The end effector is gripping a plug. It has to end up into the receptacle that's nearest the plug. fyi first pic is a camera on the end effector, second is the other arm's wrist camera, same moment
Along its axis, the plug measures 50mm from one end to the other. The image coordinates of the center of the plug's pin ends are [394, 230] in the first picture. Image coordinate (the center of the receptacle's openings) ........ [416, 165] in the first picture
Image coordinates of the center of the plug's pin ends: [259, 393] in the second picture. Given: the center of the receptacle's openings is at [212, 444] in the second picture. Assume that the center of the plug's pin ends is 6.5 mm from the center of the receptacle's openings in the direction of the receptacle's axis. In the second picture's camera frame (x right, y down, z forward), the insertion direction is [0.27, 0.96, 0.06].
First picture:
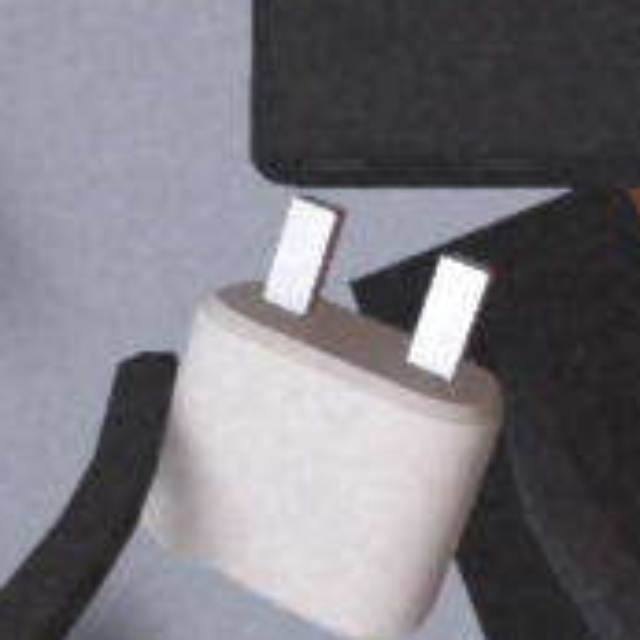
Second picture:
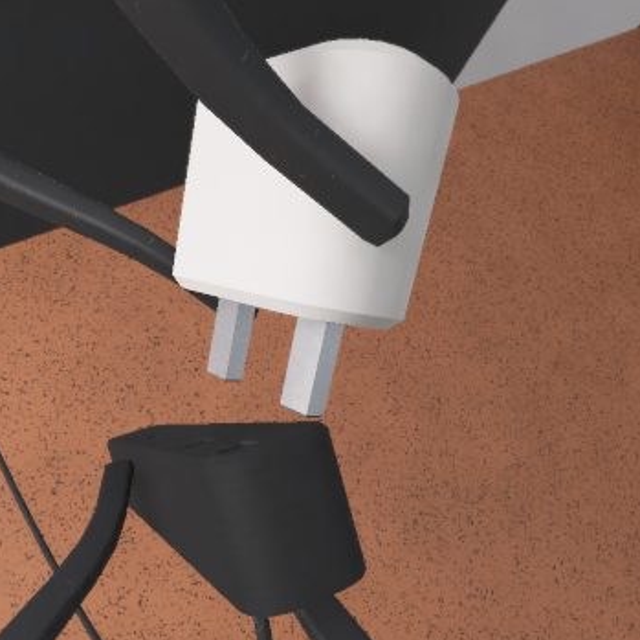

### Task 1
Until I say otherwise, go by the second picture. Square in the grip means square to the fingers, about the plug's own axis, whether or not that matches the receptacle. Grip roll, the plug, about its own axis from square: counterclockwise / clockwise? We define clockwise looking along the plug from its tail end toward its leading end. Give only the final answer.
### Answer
Counterclockwise
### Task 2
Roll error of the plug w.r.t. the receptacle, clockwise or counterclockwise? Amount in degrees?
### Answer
Counterclockwise, 16°
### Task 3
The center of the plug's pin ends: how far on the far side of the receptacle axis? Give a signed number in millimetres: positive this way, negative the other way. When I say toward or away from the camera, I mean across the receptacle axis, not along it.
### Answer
0.5
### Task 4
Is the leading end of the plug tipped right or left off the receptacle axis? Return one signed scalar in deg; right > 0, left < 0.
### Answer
-25
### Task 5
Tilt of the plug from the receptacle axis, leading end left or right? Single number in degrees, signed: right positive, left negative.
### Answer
-25
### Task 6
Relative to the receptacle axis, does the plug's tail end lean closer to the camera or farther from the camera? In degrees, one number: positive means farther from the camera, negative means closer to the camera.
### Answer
-12
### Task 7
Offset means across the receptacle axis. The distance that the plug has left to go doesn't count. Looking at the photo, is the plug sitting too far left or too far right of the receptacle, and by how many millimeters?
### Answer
Too far right, 10.5 mm
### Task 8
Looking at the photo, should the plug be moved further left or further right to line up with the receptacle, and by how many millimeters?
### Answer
Further left, 10.5 mm
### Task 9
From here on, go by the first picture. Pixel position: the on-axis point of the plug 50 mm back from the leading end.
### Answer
[285, 559]
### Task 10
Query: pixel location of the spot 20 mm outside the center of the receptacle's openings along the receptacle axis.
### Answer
[417, 326]
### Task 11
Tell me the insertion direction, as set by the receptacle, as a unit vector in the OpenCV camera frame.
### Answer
[-0.01, -0.99, 0.15]
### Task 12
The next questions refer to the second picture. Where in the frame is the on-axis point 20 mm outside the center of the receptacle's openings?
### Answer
[181, 336]
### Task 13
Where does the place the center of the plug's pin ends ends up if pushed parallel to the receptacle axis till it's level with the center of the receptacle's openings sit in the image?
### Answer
[268, 428]
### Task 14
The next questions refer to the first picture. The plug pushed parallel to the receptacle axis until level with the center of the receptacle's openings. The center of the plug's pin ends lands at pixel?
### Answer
[394, 182]
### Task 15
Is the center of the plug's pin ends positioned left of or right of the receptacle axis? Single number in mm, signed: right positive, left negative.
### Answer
-2.8
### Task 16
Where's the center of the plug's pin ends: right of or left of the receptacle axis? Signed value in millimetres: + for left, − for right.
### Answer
2.8
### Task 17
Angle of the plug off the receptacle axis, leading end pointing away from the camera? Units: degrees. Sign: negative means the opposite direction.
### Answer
-22
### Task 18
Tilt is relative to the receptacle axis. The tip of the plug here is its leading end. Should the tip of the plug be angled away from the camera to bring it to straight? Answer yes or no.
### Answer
yes
